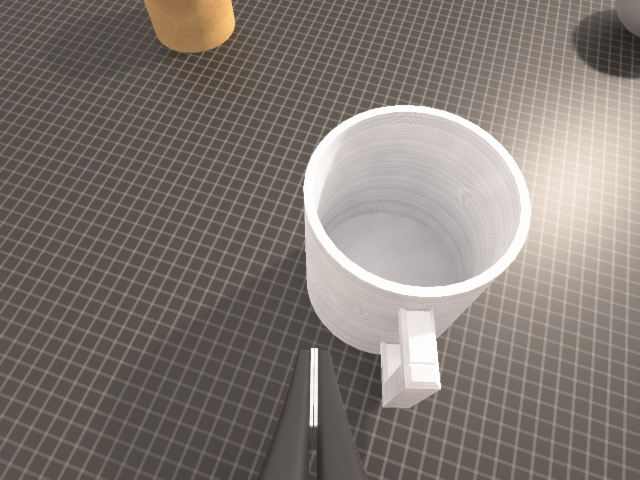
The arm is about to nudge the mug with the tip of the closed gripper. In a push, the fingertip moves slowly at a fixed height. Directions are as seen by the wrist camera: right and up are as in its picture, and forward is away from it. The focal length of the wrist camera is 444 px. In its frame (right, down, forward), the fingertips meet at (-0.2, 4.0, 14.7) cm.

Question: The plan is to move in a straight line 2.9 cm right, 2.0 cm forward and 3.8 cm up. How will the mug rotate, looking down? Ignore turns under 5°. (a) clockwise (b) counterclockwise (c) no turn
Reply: c
